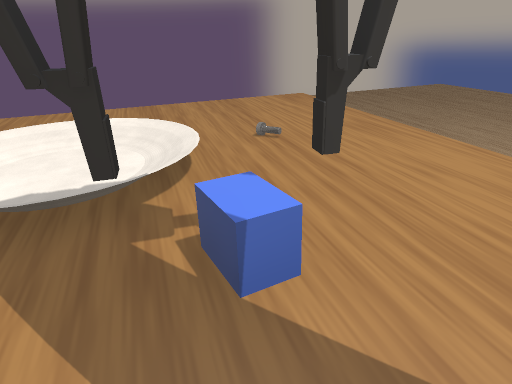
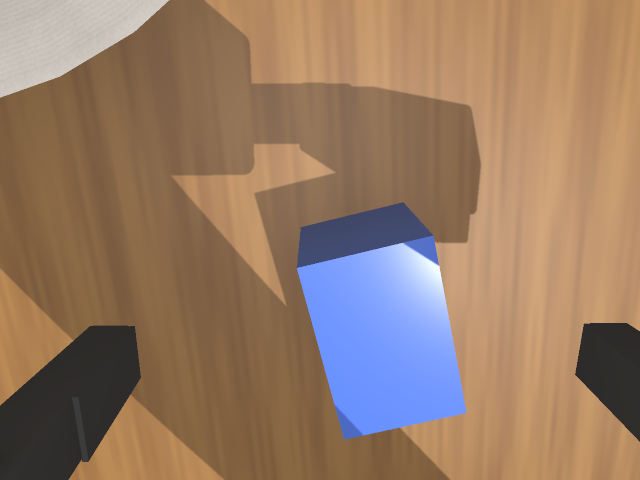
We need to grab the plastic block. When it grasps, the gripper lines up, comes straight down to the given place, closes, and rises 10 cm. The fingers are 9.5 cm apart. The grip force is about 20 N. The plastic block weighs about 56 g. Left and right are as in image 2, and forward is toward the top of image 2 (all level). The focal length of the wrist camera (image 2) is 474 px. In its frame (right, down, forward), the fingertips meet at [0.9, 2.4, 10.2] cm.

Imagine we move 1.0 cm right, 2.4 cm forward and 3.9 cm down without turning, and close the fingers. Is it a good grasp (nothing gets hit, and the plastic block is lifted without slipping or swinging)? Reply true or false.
false

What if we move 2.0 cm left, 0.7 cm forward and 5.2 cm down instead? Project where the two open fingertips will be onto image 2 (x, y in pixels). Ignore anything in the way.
[130, 250] and [431, 249]

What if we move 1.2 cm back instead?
[144, 400] and [570, 397]
